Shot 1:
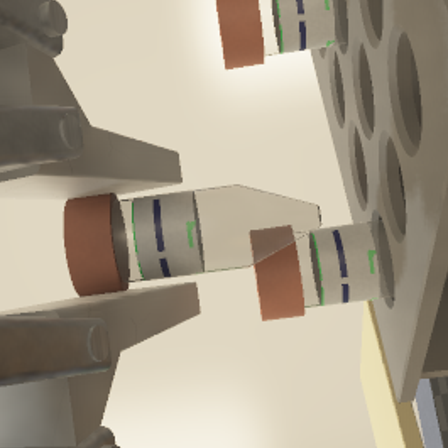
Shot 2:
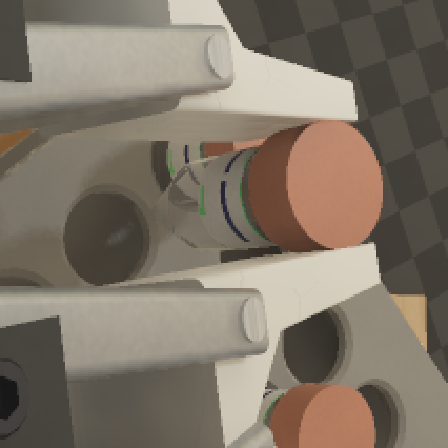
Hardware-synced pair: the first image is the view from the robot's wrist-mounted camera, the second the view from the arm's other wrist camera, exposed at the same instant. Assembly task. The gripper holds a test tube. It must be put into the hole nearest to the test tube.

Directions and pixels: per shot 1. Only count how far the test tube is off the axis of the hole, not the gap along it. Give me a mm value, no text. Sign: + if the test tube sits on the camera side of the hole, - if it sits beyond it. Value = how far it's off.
-2.9
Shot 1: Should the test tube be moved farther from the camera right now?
No
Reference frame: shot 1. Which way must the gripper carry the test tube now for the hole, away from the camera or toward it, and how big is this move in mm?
Toward the camera, 2.9 mm.
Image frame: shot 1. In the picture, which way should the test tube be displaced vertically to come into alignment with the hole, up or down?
Up
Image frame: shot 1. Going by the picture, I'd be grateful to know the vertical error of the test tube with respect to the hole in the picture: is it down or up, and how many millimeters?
Down, 3.1 mm
